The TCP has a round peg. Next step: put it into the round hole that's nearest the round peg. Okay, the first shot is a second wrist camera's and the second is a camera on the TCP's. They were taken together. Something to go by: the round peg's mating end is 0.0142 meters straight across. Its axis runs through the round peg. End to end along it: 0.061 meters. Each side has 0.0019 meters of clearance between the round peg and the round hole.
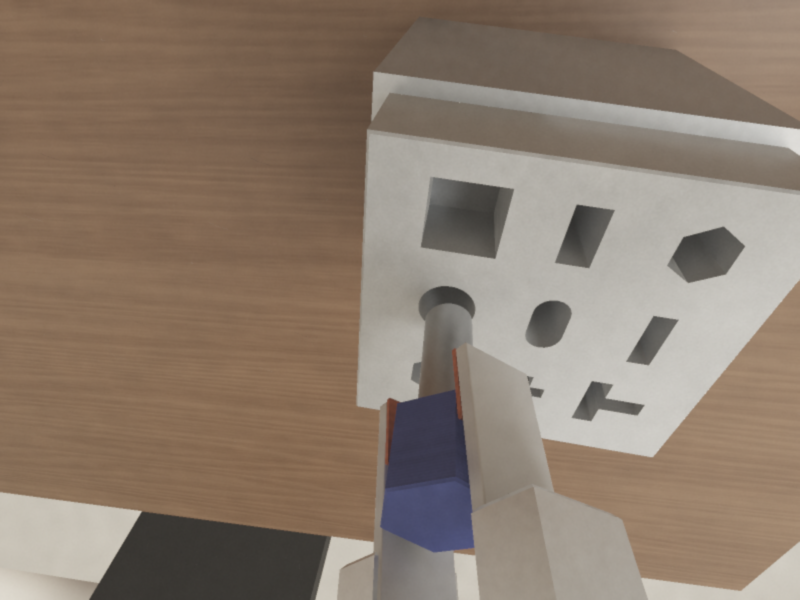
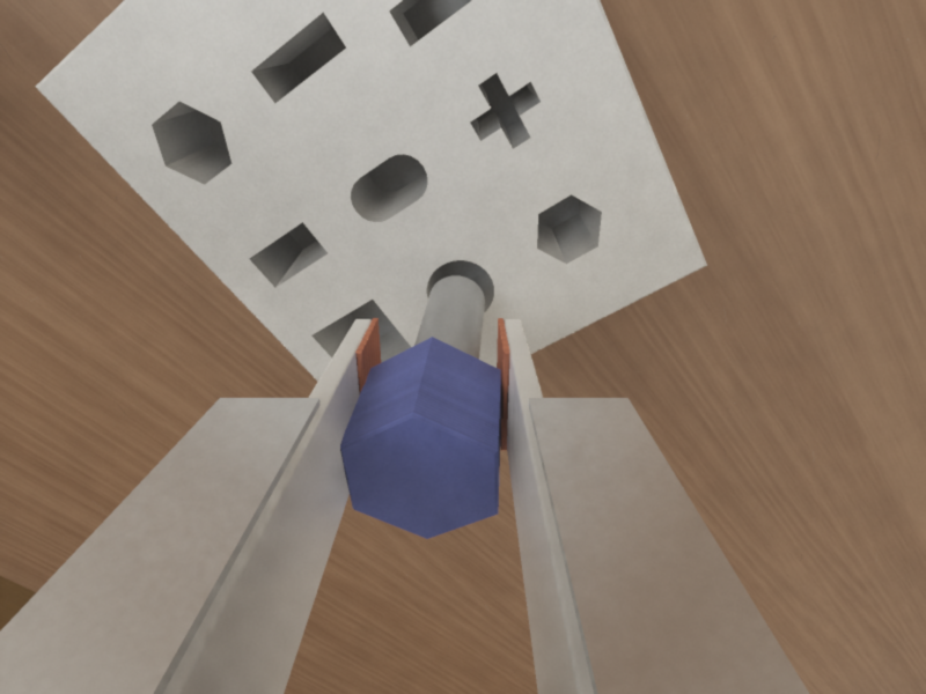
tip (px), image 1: [448, 322]
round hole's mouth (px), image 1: [446, 308]
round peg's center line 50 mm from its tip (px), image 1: [444, 467]
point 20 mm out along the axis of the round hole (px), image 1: [442, 354]
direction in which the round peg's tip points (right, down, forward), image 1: [0.10, -0.58, 0.81]
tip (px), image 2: [457, 301]
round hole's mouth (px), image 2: [460, 292]
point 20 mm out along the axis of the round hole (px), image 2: [459, 329]
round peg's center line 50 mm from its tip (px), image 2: [430, 434]
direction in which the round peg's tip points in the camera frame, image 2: [0.07, -0.53, 0.84]
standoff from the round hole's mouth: 6.7 mm
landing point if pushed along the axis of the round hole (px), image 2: [457, 289]
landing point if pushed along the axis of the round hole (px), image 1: [449, 308]

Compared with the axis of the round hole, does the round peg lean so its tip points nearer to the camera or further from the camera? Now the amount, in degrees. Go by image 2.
0°

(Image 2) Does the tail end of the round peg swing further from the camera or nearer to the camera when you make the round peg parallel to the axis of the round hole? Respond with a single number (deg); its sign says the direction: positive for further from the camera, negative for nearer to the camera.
0

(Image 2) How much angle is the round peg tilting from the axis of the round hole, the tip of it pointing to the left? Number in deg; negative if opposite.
-4

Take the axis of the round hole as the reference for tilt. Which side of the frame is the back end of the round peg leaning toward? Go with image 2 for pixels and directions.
Left

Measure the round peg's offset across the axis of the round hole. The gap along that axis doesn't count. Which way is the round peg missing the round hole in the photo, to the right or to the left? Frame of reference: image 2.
It's missing it to the left.

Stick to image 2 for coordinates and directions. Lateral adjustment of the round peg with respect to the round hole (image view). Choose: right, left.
Right

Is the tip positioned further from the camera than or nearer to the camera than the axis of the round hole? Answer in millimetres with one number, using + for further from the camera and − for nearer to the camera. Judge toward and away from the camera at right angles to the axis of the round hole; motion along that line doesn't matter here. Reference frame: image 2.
-0.6

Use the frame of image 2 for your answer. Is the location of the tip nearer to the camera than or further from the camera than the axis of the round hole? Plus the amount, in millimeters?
nearer, 0.6 mm

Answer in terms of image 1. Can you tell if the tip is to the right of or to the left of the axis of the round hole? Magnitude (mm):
right, 1.0 mm
